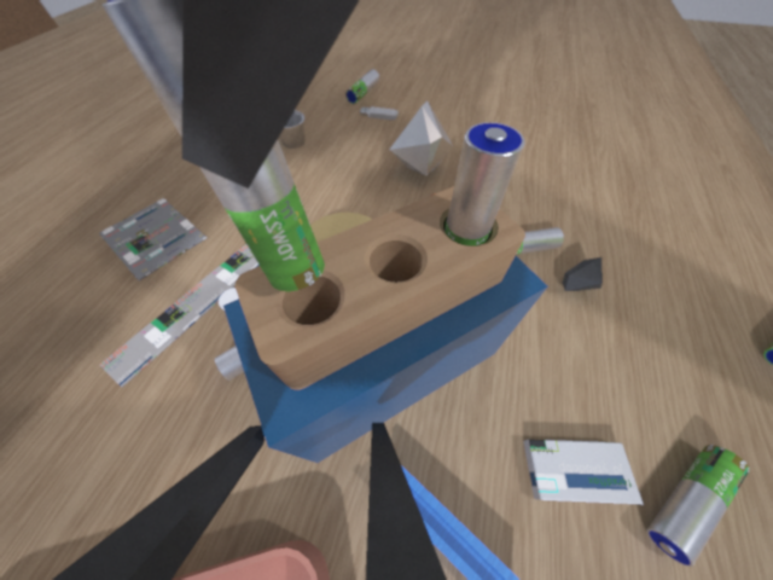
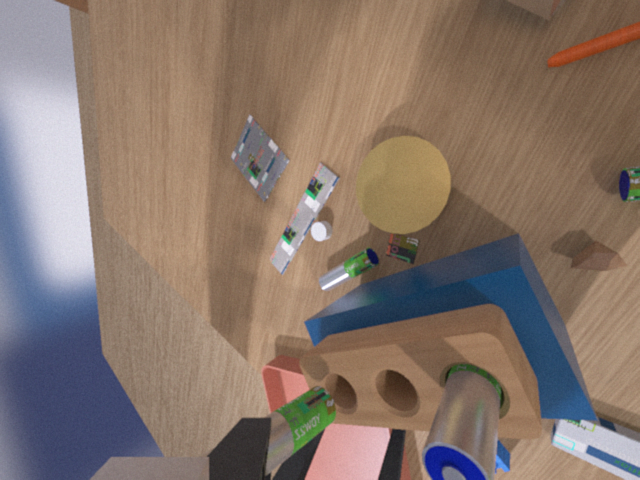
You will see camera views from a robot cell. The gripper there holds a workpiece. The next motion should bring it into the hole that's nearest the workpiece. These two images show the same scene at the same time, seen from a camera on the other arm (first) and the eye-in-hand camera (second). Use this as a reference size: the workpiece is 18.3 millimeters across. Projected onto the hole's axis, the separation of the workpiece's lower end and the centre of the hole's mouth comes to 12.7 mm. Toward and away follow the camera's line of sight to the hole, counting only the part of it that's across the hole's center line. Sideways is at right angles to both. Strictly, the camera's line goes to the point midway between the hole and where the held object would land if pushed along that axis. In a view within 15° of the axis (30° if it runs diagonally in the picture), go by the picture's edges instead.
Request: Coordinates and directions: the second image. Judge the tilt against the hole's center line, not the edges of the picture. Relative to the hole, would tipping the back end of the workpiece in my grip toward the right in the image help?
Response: Yes

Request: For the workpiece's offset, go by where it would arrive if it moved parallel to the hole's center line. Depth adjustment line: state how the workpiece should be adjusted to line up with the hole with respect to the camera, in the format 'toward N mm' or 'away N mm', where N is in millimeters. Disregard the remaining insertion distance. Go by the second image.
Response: away 0.7 mm

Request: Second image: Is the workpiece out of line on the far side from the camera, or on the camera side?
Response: On the camera side, 0.7 mm.

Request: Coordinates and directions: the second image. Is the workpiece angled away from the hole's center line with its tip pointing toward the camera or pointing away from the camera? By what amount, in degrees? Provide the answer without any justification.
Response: Away, 5°

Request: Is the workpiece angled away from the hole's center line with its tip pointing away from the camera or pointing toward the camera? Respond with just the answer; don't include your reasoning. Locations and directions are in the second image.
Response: Away

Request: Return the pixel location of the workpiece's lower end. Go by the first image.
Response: (297, 271)

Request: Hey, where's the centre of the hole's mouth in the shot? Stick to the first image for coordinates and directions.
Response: (310, 296)

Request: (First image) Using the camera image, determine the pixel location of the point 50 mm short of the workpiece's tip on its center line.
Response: (211, 94)

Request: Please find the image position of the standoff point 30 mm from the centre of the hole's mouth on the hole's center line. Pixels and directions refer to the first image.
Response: (286, 238)

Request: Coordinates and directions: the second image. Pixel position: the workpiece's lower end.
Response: (322, 404)

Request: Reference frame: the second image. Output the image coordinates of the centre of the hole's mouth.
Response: (338, 393)

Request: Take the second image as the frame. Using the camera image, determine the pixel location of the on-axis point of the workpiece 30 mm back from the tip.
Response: (277, 436)

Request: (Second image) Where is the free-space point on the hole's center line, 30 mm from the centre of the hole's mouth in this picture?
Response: (304, 434)

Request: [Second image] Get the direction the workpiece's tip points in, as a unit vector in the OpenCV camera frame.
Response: [0.67, 0.00, 0.74]

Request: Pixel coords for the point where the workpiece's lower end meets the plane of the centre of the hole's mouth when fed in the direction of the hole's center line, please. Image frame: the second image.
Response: (336, 389)

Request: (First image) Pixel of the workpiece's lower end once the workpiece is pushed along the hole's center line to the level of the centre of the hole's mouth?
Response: (306, 292)
